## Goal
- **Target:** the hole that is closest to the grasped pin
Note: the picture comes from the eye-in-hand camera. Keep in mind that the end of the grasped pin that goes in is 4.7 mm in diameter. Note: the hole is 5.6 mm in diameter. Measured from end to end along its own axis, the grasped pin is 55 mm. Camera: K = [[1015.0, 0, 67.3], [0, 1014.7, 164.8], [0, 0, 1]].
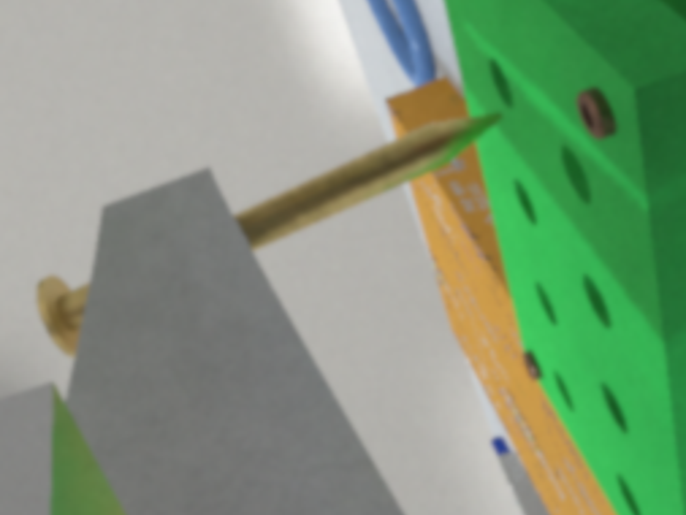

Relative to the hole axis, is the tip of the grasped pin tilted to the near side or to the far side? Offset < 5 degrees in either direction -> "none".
Near side

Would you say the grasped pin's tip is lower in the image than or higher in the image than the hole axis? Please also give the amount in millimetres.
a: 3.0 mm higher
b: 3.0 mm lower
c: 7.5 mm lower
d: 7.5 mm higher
b

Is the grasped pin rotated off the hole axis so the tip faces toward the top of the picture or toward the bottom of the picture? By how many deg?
Up, 5 degrees

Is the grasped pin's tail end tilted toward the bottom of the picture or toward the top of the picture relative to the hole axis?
Down

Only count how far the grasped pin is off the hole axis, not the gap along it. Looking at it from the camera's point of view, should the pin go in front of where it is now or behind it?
front

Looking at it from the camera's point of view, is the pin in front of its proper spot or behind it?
behind

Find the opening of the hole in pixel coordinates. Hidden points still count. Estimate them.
(501, 83)

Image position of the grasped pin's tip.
(501, 114)

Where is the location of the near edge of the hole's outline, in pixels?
(507, 80)

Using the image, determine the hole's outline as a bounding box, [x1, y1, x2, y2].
[489, 57, 513, 109]

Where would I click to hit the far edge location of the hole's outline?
(495, 86)

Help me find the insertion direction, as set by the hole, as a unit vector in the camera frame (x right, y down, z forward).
[0.92, -0.35, -0.18]

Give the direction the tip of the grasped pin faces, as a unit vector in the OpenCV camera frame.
[0.84, -0.43, -0.34]

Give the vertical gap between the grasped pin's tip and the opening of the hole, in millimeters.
0.7 mm

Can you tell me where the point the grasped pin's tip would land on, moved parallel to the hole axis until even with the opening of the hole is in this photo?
(508, 112)
